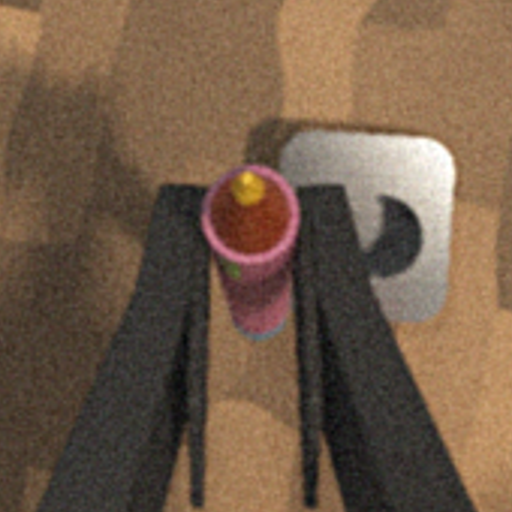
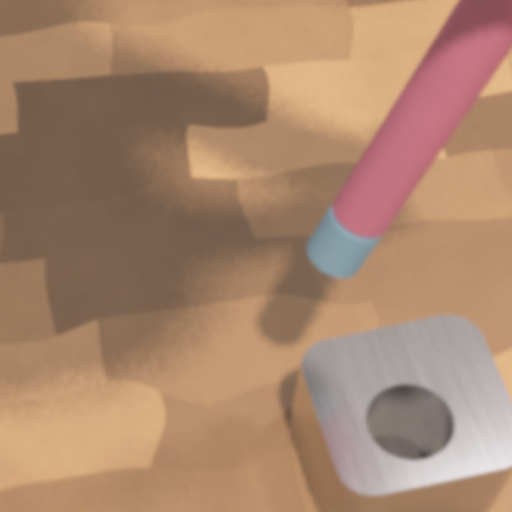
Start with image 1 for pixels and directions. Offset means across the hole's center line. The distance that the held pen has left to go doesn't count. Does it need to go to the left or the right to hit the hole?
right
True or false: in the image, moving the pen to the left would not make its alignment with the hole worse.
False
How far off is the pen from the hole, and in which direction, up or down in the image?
9.4 mm down
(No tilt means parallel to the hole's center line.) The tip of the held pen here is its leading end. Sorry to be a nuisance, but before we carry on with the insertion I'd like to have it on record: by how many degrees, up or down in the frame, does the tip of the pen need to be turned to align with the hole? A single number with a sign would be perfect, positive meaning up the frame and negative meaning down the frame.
+20°
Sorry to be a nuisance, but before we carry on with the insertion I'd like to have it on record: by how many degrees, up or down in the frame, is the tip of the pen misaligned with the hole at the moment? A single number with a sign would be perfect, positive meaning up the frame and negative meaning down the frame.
-20°
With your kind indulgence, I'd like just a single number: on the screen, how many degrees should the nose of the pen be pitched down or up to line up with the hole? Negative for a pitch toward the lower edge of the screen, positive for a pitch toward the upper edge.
+20°
